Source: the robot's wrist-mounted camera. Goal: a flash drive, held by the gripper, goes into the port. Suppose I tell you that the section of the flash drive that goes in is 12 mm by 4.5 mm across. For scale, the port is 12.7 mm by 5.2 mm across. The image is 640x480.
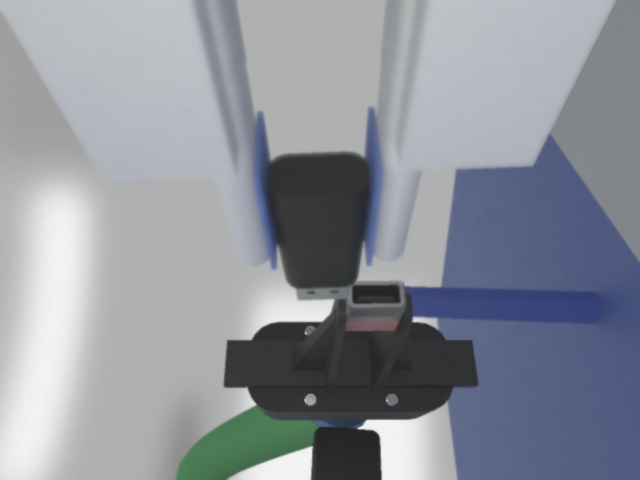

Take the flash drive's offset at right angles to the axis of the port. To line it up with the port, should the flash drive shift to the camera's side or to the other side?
the other side

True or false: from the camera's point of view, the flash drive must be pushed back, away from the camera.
True

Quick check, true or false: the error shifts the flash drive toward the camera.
True

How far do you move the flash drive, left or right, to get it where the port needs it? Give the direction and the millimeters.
13.4 mm right

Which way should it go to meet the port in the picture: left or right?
Right
